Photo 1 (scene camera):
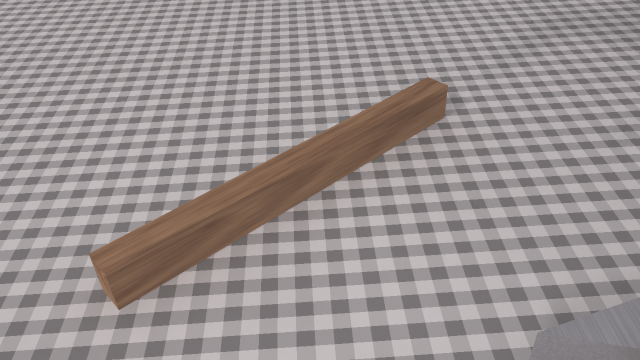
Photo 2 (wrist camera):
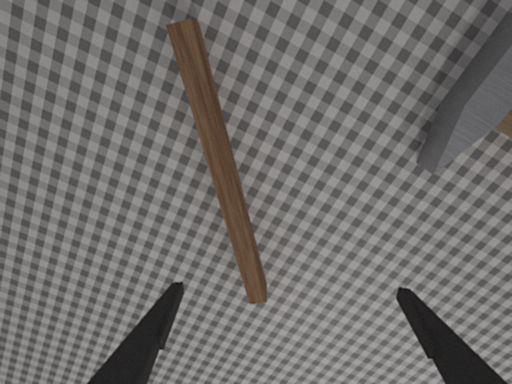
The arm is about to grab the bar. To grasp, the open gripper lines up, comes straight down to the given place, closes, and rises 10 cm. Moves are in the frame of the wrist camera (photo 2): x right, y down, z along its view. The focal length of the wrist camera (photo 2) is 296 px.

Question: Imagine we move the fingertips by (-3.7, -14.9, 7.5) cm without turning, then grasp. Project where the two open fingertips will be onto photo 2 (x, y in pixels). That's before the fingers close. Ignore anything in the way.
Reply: (155, 31) and (287, 30)

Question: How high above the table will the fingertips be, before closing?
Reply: 0.9 cm

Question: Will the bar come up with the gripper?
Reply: Yes
